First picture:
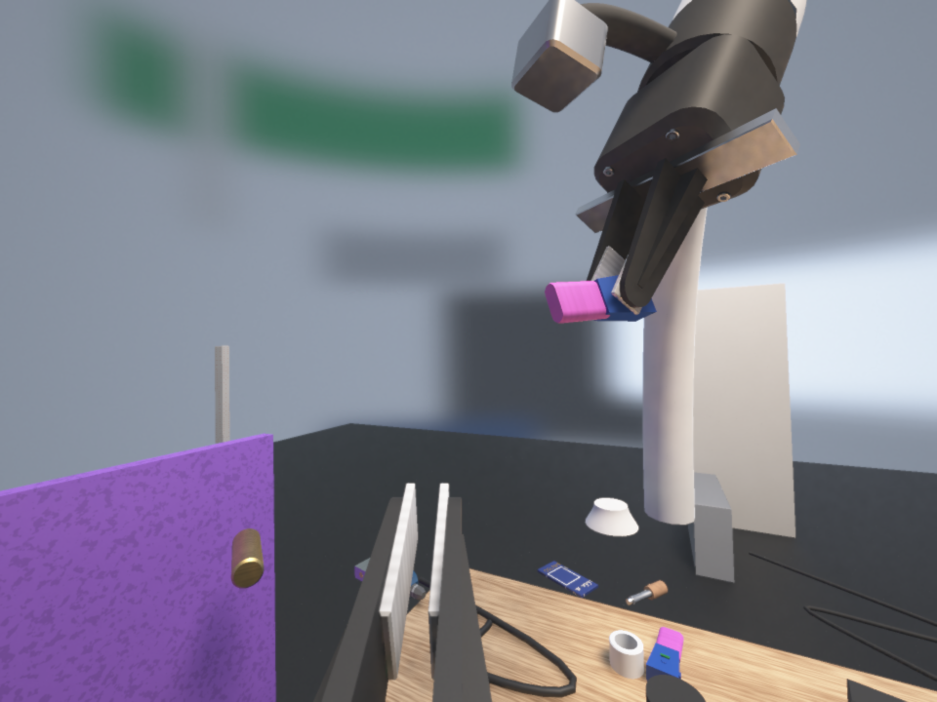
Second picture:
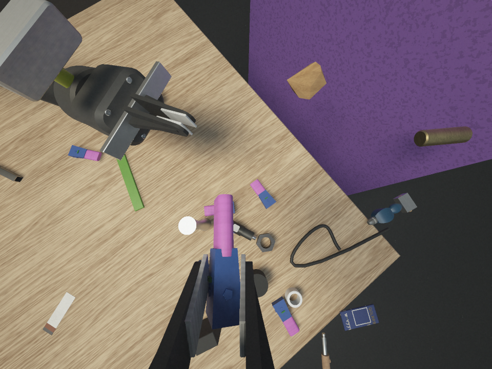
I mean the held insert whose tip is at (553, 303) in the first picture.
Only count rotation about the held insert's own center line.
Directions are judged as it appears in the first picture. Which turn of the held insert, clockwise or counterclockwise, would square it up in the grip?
clockwise
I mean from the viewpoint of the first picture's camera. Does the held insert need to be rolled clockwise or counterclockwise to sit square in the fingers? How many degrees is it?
17 deg clockwise
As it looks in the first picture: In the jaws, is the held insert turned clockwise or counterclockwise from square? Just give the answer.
counterclockwise
